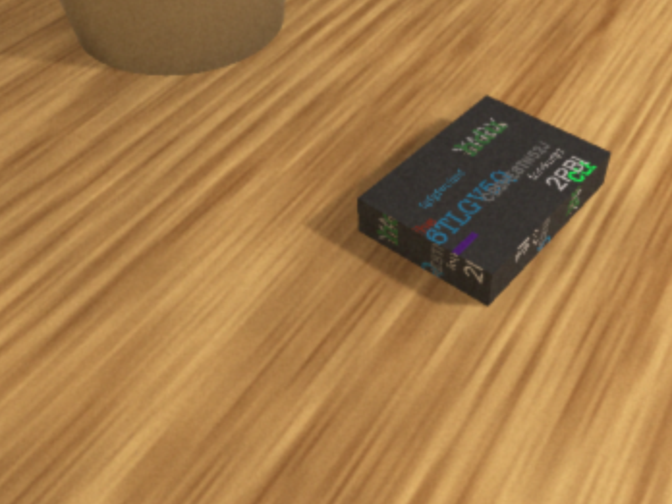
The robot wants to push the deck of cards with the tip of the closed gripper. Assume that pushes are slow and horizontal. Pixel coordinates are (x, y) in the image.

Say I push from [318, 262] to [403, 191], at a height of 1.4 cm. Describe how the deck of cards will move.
It slides, and turns clockwise by about 15° (seen from above).
